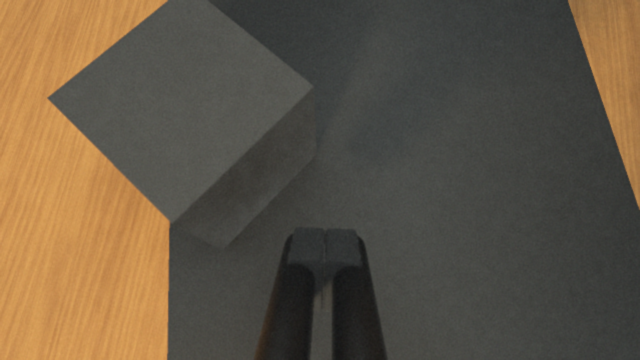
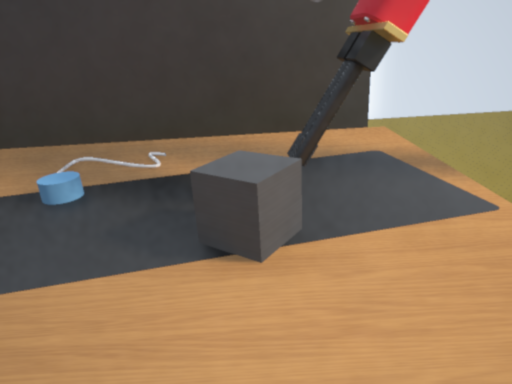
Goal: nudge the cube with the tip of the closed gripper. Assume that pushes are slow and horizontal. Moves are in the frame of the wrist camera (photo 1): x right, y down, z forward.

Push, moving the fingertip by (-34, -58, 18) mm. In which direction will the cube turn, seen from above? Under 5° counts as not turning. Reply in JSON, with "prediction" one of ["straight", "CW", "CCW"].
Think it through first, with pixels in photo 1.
The push goes from (324, 251) to (234, 88).
In photo 1, it goes mostly up.
The center of mass is at (206, 131). Projected to the push's height, it's at (194, 113).
The push's line passes right of the center of mass.
Pushing up, right of the center of mass, turns it counterclockwise.
Answer: {"prediction": "CCW"}
